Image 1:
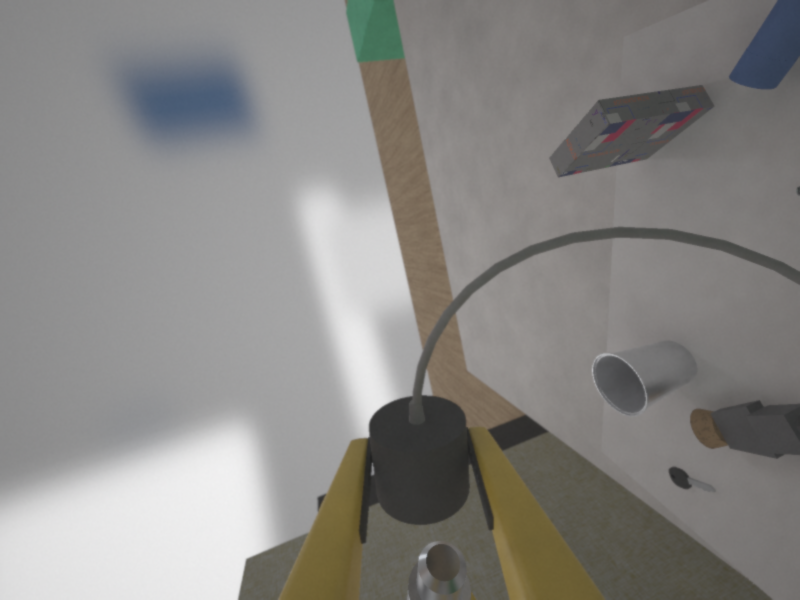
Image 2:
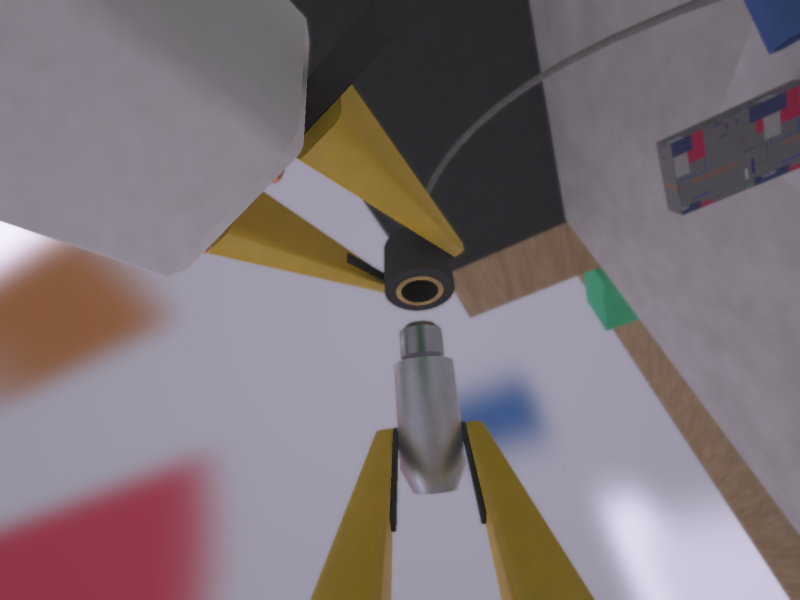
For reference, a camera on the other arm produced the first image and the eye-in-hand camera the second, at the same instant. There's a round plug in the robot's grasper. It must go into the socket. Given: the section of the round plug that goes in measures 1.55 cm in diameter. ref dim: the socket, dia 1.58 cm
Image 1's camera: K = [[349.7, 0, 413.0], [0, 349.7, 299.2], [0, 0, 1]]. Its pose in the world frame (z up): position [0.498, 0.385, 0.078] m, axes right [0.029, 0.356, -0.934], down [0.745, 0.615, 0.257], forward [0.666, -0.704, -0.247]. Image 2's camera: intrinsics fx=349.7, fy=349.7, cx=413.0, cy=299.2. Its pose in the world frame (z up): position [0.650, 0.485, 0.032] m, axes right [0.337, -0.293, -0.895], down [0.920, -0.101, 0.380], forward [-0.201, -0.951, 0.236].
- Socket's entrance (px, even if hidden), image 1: (423, 486)
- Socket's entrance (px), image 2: (419, 291)
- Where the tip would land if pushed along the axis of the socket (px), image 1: (438, 503)

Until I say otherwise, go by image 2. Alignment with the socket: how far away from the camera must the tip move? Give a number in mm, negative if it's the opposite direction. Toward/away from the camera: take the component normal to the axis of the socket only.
8.6

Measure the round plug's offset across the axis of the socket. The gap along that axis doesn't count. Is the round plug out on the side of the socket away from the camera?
No
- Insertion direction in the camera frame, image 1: [-0.08, -0.97, -0.24]
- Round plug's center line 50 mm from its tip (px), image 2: (434, 478)
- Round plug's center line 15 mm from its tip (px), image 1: (439, 589)
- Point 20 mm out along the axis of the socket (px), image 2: (423, 332)
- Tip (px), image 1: (442, 561)

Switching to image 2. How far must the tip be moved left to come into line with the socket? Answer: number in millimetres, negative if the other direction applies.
-1.2

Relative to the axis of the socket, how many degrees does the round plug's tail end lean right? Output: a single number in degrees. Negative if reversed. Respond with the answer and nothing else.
0.5

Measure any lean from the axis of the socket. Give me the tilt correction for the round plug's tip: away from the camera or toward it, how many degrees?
Away from the camera, 12.8°
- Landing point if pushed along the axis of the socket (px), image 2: (415, 279)
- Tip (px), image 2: (419, 325)
